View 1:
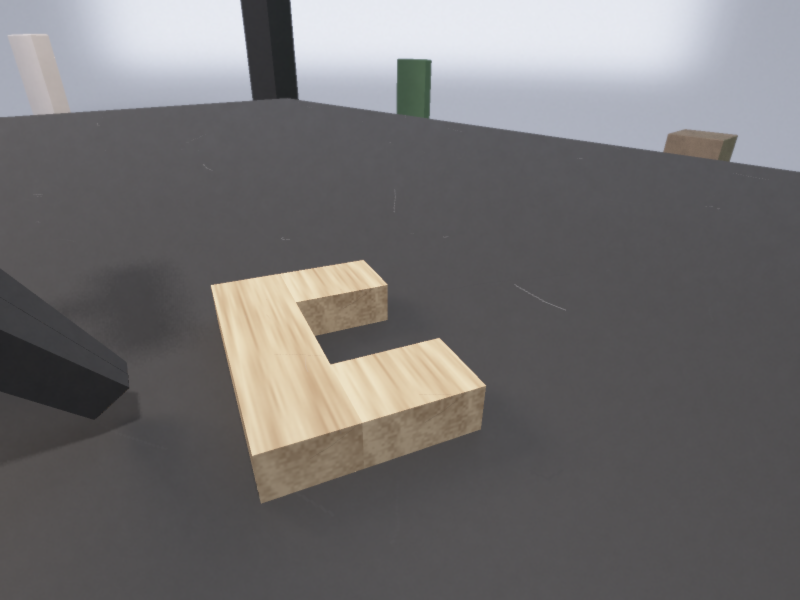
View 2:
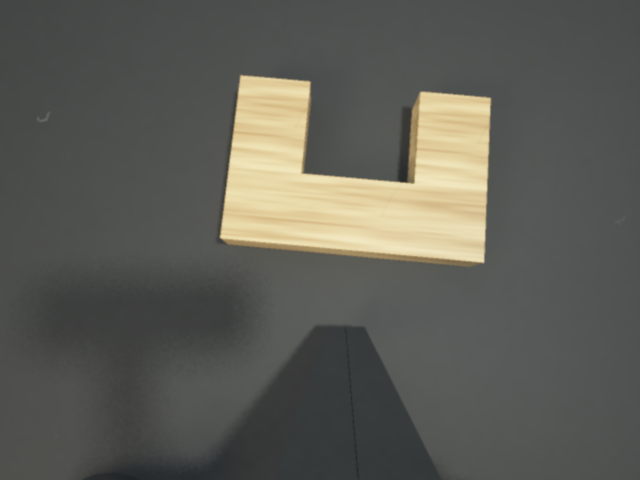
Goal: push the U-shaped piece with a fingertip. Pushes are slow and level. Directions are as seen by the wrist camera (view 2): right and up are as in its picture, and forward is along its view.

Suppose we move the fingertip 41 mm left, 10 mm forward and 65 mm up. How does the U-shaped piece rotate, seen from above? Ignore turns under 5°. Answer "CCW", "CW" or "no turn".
CW

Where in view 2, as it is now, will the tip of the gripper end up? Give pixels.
(232, 157)

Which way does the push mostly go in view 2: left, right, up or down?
up

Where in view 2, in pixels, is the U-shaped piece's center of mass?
(356, 183)
